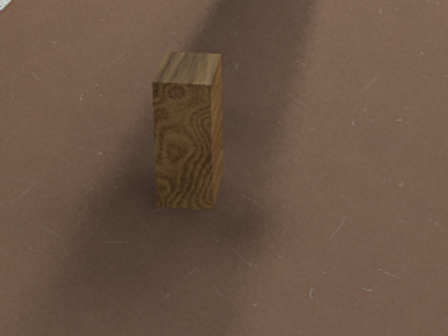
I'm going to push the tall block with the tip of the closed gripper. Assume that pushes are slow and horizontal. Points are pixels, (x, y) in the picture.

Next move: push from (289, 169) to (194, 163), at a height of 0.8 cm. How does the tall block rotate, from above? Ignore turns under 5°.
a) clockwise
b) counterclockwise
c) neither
b

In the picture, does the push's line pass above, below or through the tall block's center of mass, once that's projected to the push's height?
Above it

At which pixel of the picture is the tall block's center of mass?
(189, 131)

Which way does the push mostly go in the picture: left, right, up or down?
left
